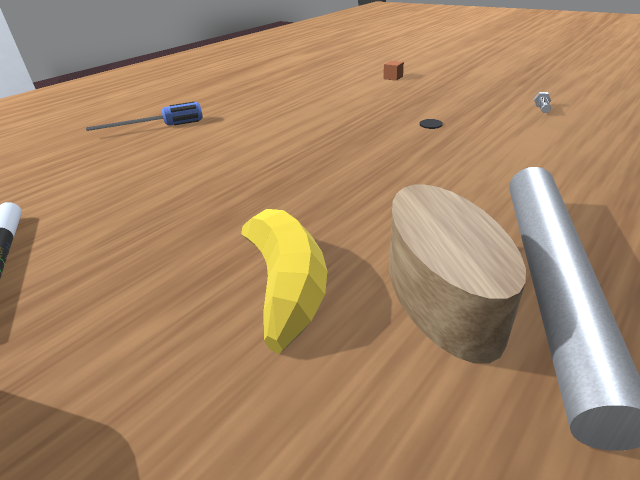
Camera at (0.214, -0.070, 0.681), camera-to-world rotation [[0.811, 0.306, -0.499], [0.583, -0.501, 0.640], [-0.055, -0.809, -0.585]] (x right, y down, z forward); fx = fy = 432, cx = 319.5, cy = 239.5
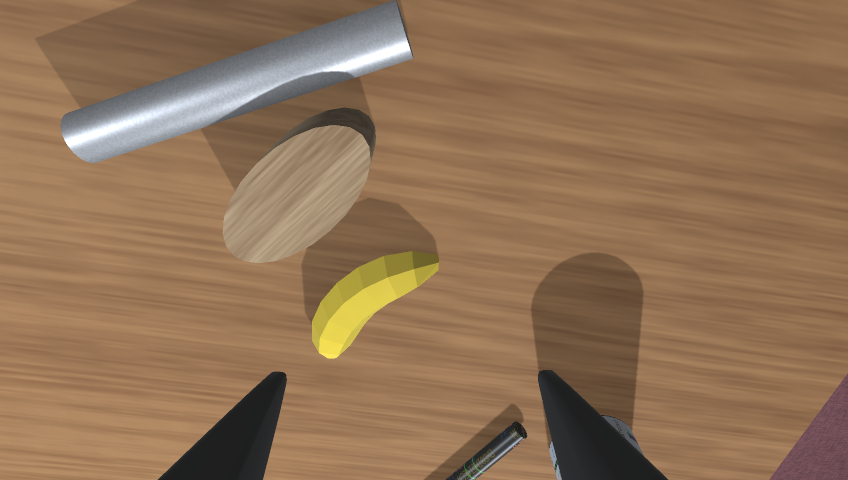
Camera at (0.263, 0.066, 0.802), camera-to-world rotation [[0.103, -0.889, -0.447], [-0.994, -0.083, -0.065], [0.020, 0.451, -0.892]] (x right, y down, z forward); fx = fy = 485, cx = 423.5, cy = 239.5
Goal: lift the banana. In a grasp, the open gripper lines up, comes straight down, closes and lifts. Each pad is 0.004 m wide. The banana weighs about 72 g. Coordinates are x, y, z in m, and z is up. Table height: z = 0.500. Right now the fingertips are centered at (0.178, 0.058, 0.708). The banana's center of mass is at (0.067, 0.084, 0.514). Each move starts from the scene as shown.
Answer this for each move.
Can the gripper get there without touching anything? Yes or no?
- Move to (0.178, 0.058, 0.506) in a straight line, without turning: No
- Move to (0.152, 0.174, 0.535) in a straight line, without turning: No
